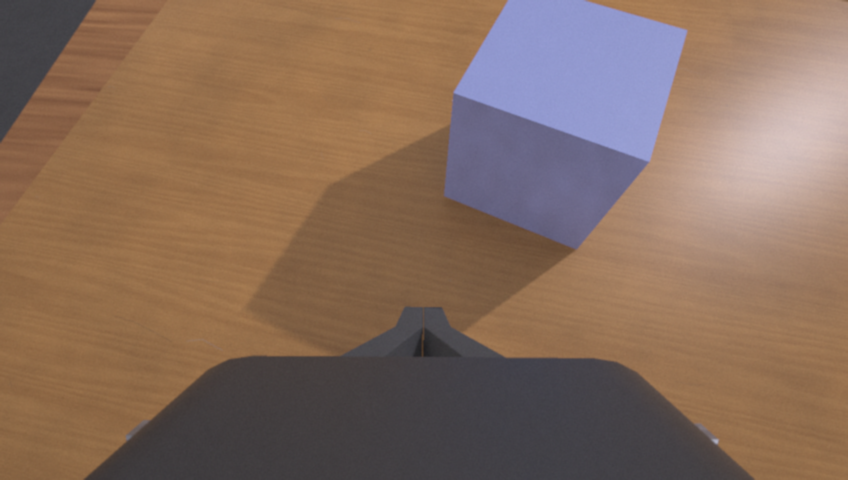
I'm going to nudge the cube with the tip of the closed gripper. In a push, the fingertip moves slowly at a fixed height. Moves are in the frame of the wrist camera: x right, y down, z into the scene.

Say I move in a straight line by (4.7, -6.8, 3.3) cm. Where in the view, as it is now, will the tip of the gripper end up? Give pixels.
(528, 163)

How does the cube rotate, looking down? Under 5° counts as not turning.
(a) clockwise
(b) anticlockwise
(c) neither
c

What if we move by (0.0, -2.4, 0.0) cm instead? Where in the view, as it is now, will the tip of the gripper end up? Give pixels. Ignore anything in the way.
(423, 266)
